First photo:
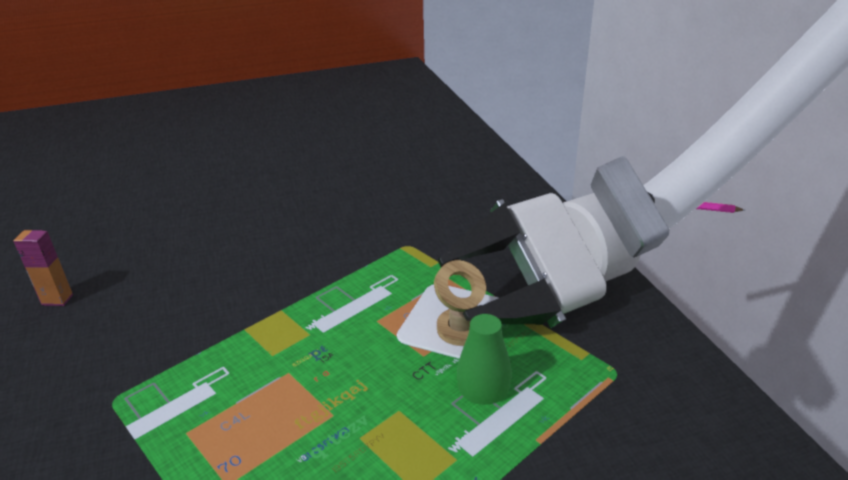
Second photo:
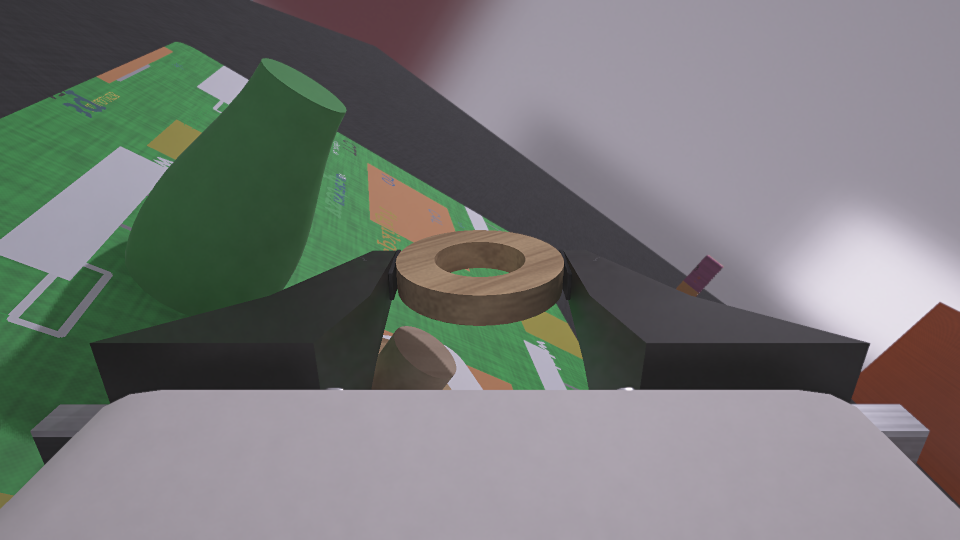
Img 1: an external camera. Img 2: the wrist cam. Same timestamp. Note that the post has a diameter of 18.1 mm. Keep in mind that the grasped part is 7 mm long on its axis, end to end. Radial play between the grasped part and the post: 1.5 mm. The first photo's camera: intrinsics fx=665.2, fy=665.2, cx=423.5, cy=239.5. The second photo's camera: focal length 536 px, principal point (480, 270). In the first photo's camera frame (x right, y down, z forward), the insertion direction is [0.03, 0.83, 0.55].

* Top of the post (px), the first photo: (461, 309)
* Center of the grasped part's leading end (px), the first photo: (458, 287)
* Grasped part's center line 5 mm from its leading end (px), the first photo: (460, 285)
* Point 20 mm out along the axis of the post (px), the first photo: (461, 289)
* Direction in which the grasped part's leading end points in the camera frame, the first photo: [-0.28, 0.42, 0.86]
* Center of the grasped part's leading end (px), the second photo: (479, 285)
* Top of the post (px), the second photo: (425, 351)
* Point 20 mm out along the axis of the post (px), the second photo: (471, 290)
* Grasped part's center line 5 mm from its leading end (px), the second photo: (479, 266)
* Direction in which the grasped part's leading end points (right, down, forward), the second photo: [0.00, 0.91, 0.40]
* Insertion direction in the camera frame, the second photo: [-0.57, 0.76, 0.31]
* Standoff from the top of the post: 21 mm
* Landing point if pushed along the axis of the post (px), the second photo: (431, 350)
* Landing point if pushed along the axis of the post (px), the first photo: (458, 309)
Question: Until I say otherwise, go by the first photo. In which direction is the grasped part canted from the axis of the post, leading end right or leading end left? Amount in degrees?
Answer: Left, 19°
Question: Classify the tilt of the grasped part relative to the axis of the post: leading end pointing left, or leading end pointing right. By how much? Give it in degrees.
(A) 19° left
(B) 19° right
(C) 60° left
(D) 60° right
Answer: A
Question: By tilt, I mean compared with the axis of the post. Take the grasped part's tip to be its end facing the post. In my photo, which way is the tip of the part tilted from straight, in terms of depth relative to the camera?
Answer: Away from the camera
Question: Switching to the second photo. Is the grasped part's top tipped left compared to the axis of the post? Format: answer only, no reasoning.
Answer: Yes
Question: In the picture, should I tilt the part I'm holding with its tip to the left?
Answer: Yes
